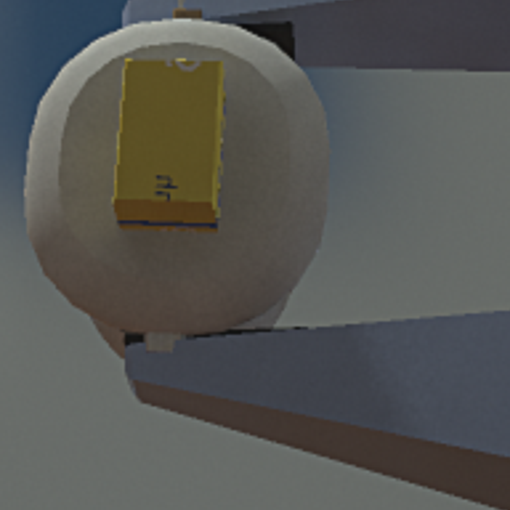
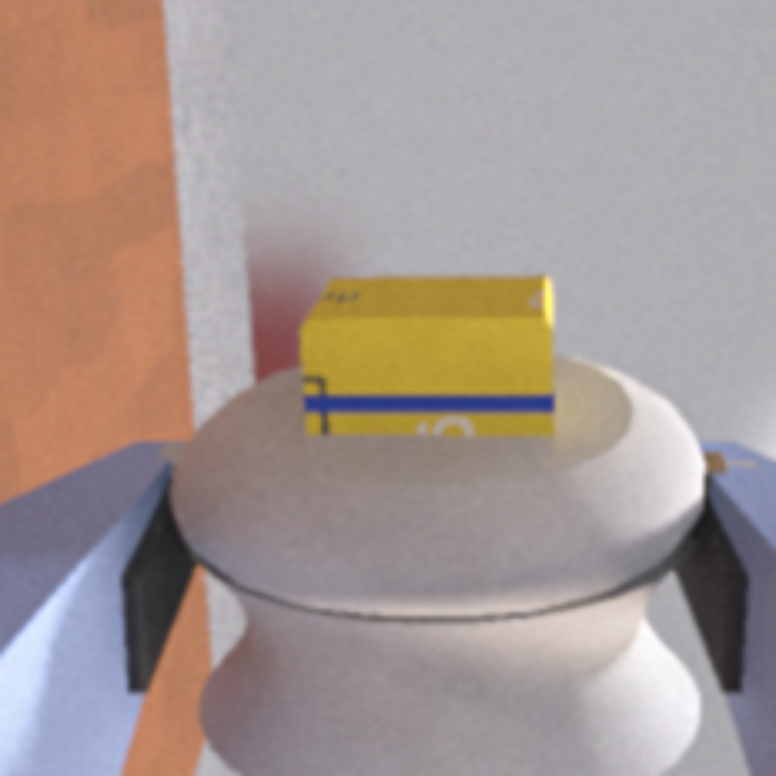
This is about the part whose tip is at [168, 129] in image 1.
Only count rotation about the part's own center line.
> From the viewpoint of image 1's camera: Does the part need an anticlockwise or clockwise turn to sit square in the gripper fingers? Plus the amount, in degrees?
Anticlockwise, 5°
